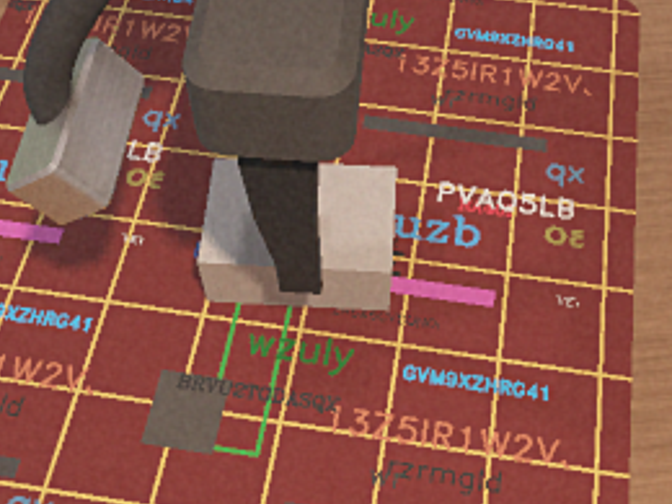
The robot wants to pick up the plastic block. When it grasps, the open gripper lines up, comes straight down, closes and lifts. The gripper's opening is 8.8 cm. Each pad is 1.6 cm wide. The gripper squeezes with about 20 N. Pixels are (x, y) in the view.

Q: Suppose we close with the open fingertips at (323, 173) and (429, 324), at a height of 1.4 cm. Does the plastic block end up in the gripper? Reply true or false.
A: false
